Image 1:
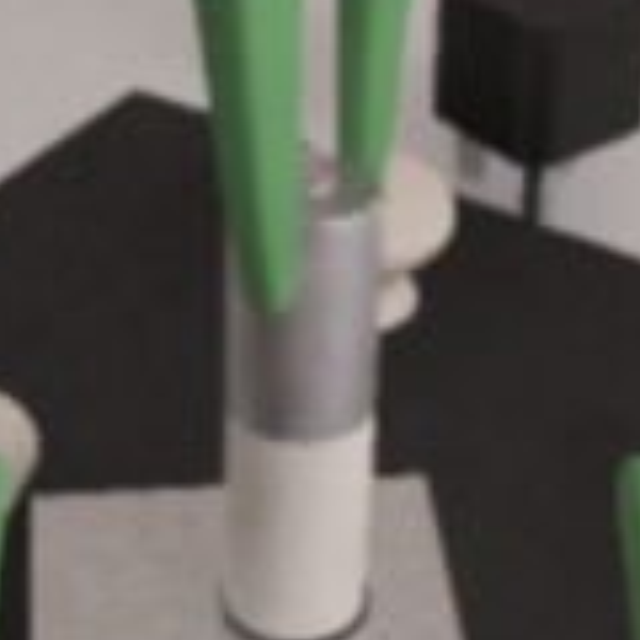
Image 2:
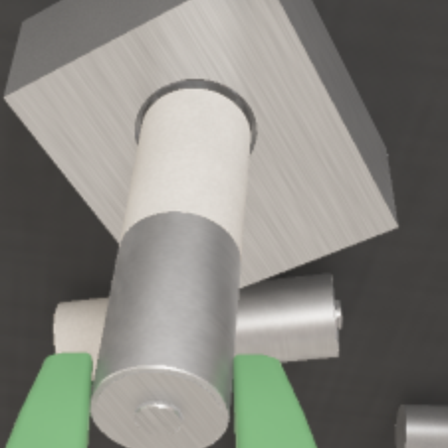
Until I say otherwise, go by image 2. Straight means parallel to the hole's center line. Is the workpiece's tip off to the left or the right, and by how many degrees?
The right, 3°
